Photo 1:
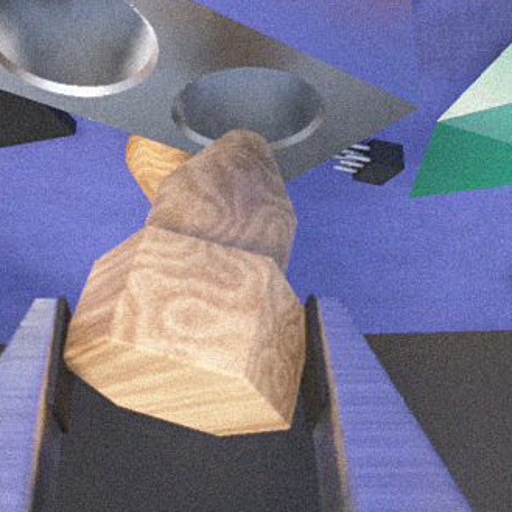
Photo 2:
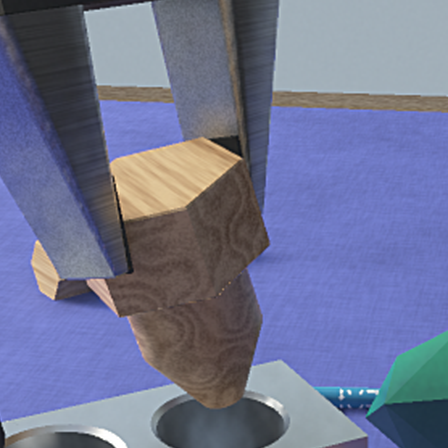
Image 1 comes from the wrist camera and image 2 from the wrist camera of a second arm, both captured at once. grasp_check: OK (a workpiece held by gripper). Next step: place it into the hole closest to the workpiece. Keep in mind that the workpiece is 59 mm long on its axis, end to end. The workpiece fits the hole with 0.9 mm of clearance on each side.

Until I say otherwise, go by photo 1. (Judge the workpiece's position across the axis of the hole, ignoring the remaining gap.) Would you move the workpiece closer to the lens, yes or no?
Yes
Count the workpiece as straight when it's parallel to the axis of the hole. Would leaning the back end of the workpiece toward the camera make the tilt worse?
Yes
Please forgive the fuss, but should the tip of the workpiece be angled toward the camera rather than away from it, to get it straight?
Yes
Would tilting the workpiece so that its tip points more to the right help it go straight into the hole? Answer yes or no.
no
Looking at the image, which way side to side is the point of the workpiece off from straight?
Right
